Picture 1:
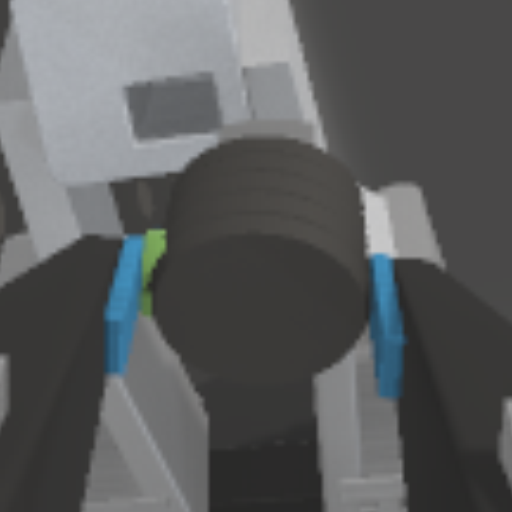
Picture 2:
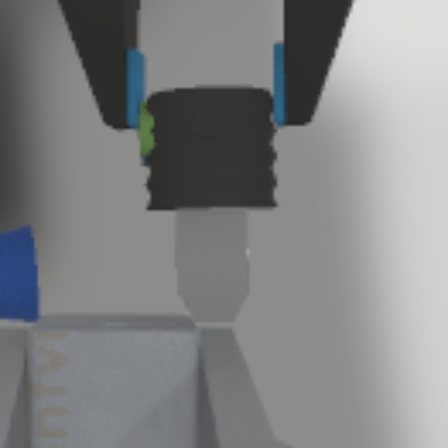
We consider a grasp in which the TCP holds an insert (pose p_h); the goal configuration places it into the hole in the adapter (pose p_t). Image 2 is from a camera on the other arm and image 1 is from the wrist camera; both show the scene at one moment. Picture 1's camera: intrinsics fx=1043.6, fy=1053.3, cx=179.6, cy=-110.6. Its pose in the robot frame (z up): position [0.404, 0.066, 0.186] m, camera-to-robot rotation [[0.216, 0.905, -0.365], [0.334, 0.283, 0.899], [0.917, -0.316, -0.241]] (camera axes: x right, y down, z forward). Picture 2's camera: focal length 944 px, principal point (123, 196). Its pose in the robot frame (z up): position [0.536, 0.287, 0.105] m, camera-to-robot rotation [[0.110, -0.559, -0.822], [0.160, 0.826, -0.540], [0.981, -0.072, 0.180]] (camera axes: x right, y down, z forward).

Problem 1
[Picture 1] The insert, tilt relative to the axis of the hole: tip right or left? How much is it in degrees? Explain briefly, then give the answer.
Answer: Tip at (270, 134)
30 mm back along its center line: (262, 247)
If it were straight, that would be at (268, 251)
The difference has a component of 5.8 px left
At about 8.7 px/mm, that's 5.8 / 8.7 = 0.7 mm
Its tail end leans asin(0.7 / 30) = 1° that way, so its tip points right
Final answer: right, 1 deg
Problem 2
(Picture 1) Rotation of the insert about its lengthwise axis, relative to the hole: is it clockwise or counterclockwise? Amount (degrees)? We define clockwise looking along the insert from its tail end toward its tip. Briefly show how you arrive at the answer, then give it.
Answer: Across its tip, its midline runs from (247, 135) to (294, 133)
Matched to the hole, that would run from (247, 137) to (294, 131)
So it's rolled about 6° clockwise
Final answer: clockwise, 6 deg
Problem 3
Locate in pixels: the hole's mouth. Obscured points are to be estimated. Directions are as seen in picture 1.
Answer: (172, 110)
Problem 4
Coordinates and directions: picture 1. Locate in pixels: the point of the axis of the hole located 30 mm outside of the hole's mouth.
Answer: (146, 219)
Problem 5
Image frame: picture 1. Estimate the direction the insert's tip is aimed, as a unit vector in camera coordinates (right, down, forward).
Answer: [0.12, -0.21, 0.97]
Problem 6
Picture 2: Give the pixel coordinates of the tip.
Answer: (214, 321)
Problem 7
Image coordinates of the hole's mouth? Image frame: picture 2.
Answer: (139, 325)
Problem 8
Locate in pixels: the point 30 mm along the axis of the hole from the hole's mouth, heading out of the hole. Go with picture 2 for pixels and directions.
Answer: (139, 166)
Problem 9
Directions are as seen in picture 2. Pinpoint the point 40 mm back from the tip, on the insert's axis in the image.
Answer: (209, 105)
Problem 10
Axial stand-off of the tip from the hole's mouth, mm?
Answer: 1.2 mm
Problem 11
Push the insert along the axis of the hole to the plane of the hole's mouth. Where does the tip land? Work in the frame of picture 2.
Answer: (214, 328)
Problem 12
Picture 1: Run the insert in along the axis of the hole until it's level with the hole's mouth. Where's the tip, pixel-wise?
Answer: (270, 130)
